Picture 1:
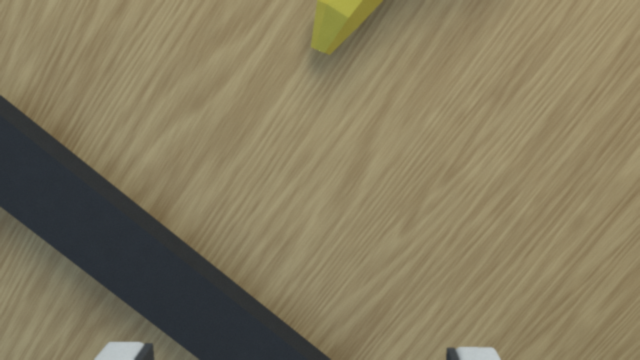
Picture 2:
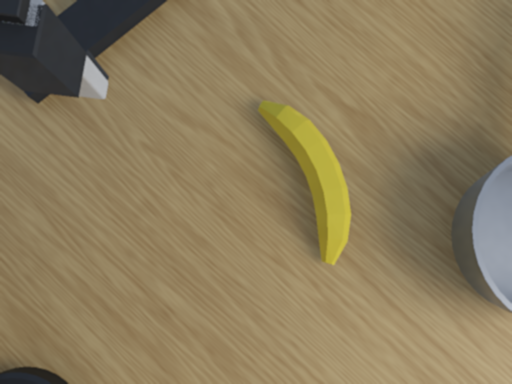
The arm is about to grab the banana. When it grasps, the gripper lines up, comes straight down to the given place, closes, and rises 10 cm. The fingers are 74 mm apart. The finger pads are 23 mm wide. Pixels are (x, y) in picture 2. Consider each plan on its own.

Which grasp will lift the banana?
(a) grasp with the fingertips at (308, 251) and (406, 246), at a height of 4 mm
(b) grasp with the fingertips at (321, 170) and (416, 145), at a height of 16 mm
(a)

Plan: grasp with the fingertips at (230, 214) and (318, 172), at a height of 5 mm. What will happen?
A finger hits the banana on the way in.

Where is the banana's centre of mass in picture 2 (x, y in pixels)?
(315, 172)

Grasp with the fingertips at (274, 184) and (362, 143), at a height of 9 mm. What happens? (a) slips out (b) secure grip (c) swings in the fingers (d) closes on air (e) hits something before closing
b
